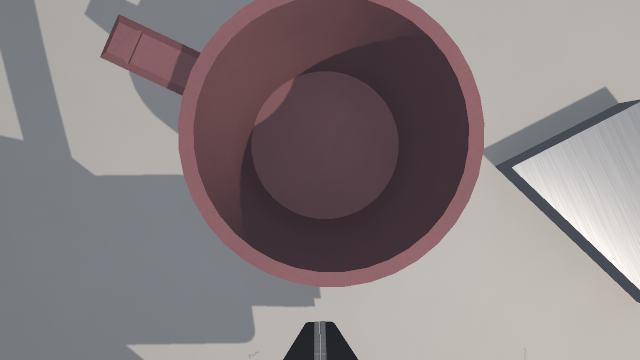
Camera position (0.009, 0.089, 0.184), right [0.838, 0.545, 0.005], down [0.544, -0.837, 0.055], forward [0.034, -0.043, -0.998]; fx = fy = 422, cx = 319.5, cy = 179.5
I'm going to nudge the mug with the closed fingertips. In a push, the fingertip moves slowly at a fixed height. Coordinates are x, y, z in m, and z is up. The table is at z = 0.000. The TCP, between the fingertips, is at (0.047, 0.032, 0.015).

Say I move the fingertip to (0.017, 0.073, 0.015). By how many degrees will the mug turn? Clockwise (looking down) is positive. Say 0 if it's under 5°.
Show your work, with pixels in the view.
The push goes from (319, 326) to (313, 202).
In the view, it goes mostly up.
The center of mass is at (309, 135).
The push's line passes through the center of mass.
Pushing up, through the center of mass, slides it with almost no turn.
Answer: 0
